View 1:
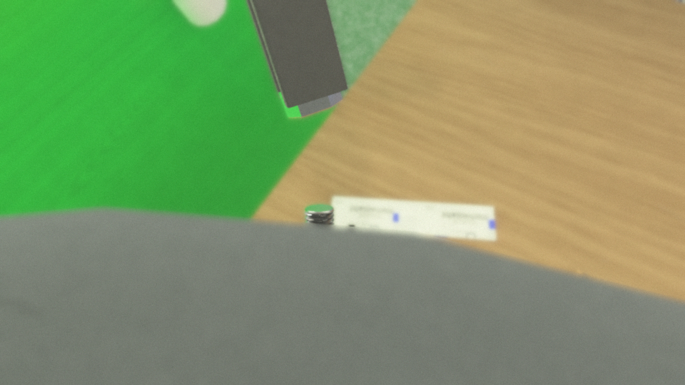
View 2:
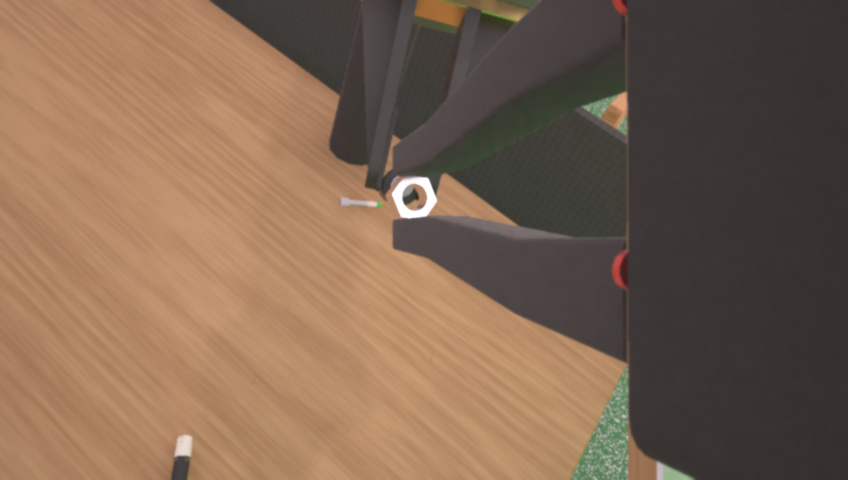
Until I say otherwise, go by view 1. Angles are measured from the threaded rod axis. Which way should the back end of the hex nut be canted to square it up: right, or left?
It should be canted right.

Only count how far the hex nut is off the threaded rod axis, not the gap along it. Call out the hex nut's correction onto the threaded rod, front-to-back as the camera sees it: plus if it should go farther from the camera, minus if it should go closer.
-4.5 mm

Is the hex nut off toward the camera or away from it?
away

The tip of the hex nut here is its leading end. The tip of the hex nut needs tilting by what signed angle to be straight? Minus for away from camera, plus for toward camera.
+8°
